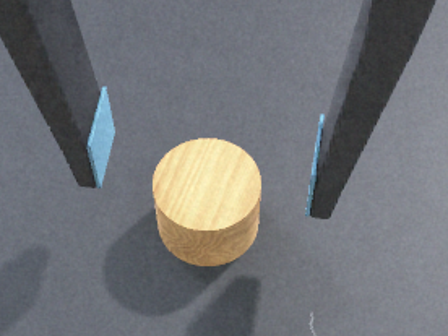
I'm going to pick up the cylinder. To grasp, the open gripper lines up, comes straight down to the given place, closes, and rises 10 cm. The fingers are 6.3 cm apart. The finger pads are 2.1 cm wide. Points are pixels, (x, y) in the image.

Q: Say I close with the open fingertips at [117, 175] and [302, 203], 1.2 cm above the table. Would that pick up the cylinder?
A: Yes.
